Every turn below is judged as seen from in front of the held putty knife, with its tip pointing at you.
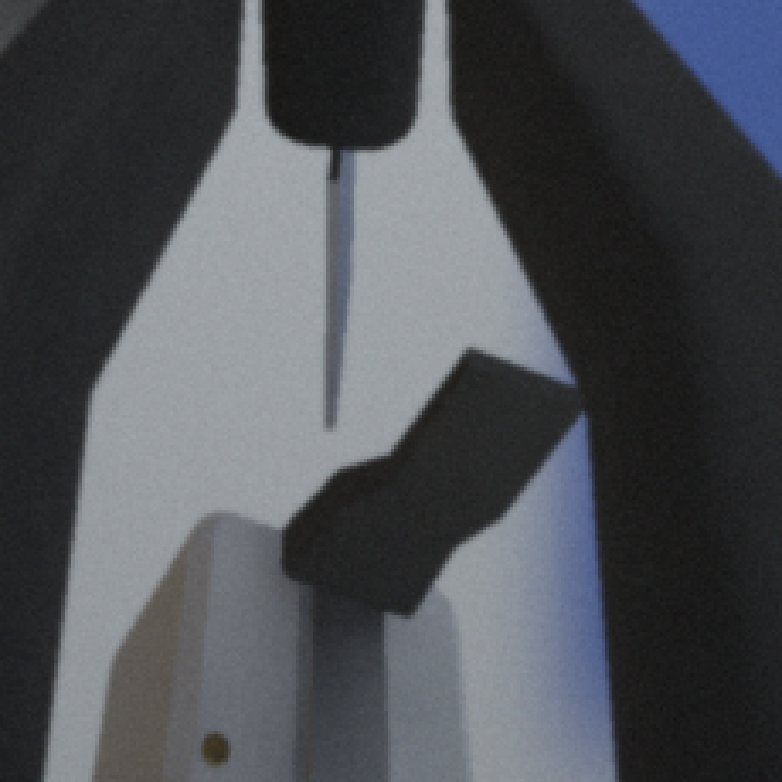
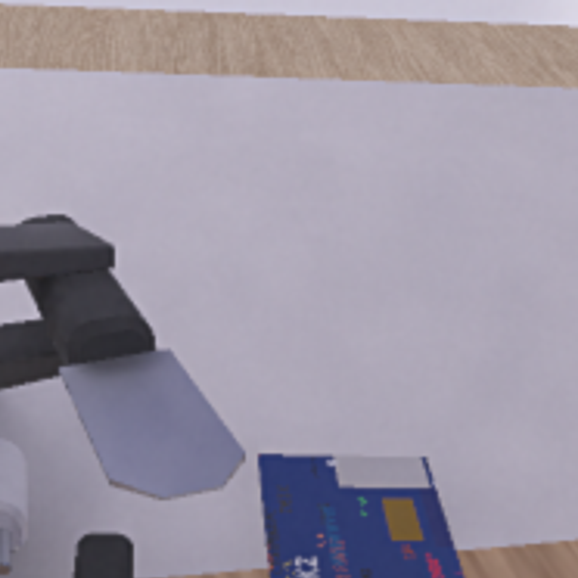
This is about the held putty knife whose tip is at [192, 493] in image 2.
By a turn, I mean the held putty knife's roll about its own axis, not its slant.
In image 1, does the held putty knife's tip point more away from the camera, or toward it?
Away
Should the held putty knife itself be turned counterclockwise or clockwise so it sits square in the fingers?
Clockwise
